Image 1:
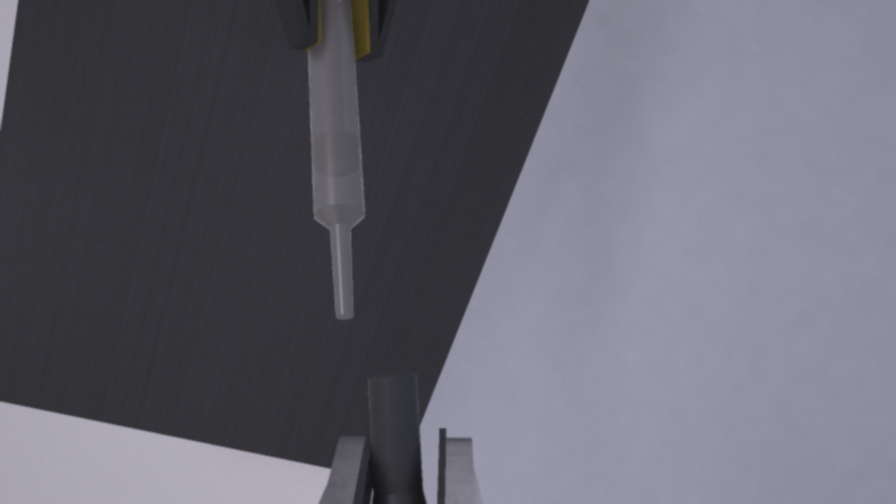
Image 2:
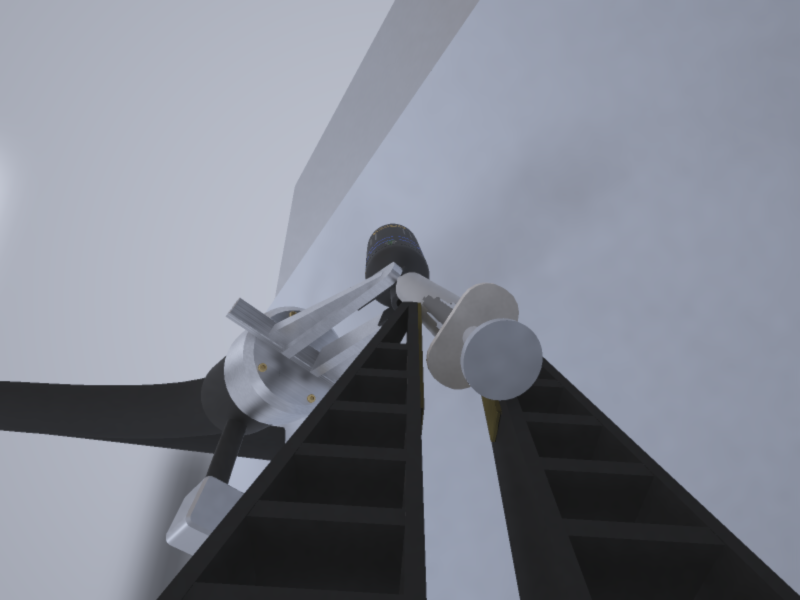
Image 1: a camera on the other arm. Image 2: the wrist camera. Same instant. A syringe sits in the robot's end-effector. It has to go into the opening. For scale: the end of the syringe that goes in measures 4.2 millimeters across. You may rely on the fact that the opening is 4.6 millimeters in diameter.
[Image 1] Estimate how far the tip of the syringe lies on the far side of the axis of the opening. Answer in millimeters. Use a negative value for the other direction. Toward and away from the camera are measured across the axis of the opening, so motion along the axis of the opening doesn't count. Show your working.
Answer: Image 1: tip at (344, 316), opening at (392, 375)
Image 2: tip at (401, 280), opening at (401, 303)
Let g be the gap along the axis, d the offset away from image 1's camera, and s the offset to the right in image 1
s ≈ -8.5 mm
In image 1 it looks 12.0 mm out along the axis: 1.0 g - 0.05 d = 12.0
In image 2 it looks 1.3 mm across the axis (right is positive): 0.7 d + 0.71 s = 1.3
Solving: g = 12.5 mm, d = 10.5 mm
So: 10.5

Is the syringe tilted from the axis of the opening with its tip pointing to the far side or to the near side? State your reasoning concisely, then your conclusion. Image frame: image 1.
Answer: Tip at (344, 316)
50 mm back along its center line: (333, 103)
If it were straight, that would be at (335, 81)
The difference has a component of 18.3 px to the far side
At about 1.94 px/mm, that's 18.3 / 1.94 = 9.4 mm
Its rear end leans asin(9.4 / 50) = 11° that way, so its tip points to the near side
So: Near side

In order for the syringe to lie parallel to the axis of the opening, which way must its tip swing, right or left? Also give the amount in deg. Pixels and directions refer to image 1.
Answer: Left, 1 degree
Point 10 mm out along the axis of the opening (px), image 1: (389, 320)
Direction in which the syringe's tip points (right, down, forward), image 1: [0.10, 0.92, -0.38]
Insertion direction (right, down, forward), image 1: [0.07, 0.98, -0.20]
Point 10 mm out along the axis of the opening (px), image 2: (403, 311)
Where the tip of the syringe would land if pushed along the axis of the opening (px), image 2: (399, 271)
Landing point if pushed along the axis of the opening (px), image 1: (347, 380)

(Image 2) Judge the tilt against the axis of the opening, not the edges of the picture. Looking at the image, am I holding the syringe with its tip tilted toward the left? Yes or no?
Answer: Yes

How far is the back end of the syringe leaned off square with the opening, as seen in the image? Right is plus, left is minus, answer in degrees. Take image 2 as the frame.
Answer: 7°
